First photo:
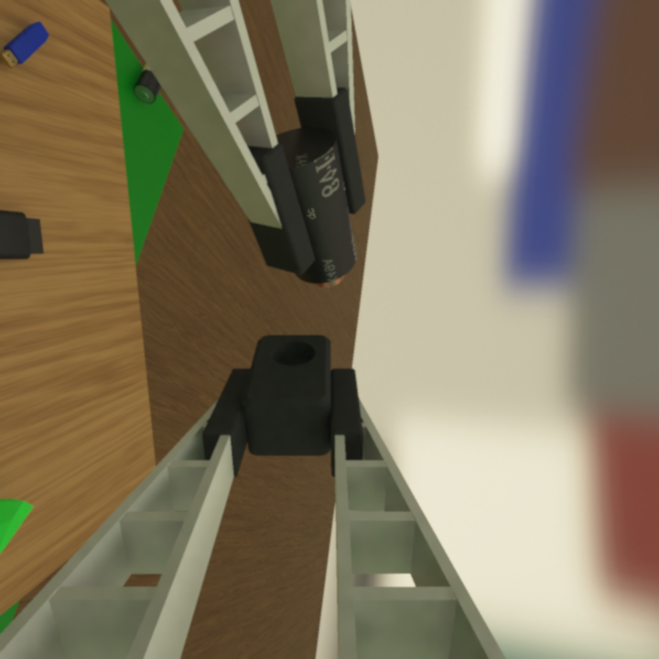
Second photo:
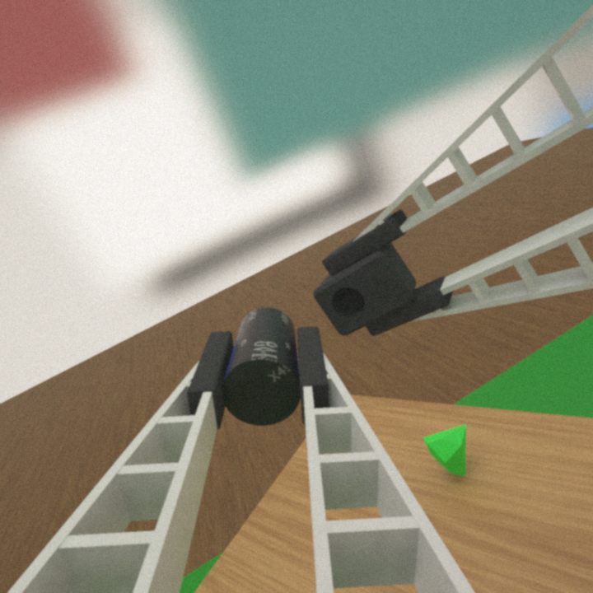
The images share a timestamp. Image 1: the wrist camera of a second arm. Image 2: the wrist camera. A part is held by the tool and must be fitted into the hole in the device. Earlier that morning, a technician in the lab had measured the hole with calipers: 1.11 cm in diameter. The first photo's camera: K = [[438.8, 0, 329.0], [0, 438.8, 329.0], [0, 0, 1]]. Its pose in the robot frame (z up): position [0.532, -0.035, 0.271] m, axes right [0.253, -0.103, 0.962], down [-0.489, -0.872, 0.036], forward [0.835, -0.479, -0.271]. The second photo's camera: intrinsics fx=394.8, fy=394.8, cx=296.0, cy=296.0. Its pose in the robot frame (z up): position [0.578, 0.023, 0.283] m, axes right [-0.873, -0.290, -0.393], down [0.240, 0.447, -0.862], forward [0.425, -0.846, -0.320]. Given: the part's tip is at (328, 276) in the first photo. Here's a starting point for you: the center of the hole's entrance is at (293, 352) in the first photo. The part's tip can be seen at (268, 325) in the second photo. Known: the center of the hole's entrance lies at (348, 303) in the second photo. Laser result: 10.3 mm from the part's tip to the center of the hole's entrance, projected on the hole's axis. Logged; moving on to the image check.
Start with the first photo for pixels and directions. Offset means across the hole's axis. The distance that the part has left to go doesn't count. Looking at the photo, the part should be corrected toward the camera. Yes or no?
Yes

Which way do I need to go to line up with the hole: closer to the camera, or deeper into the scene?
Closer to the camera.

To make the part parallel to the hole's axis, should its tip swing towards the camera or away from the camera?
towards

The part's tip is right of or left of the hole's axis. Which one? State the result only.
right

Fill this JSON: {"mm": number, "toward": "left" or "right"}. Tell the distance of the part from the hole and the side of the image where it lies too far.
{"mm": 10, "toward": "right"}
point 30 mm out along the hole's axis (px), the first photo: (287, 237)
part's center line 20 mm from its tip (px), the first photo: (312, 217)
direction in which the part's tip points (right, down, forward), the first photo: [0.20, 0.66, 0.72]
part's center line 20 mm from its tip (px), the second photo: (265, 355)
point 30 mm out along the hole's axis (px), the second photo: (324, 344)
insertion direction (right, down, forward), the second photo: [0.33, -0.35, 0.88]
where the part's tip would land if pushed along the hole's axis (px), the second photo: (279, 313)
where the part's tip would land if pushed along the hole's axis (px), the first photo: (328, 308)
